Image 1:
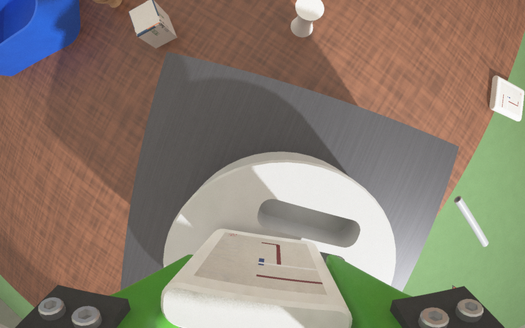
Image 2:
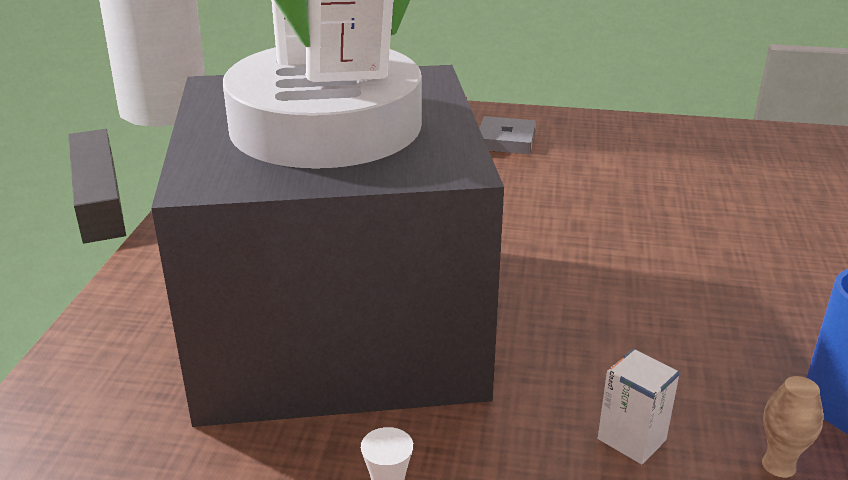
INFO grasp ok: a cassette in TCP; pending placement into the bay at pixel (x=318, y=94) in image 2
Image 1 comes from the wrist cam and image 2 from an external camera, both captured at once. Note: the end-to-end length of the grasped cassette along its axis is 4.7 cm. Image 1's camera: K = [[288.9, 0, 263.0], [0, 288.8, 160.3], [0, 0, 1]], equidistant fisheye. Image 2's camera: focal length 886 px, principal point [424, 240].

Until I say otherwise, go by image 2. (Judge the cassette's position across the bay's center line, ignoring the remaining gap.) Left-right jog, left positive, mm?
13 mm

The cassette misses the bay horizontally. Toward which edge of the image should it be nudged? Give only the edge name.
left

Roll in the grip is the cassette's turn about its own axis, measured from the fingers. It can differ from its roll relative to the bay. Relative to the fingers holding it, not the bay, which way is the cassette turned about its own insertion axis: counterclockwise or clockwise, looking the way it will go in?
Clockwise

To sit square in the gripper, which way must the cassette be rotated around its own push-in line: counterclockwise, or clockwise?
It must be rotated counterclockwise, by 8.3 degrees.

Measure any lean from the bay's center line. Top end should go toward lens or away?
away

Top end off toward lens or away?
toward

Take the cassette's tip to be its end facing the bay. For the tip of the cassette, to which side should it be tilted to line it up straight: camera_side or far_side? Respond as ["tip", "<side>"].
["tip", "camera_side"]

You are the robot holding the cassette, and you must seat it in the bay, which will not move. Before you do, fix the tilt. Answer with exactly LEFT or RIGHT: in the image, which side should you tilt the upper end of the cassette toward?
LEFT

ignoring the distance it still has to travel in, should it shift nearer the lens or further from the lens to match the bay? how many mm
nearer the lens, 12 mm

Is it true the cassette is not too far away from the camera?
No

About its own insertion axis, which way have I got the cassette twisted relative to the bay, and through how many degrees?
Counterclockwise, through 8.3 degrees.
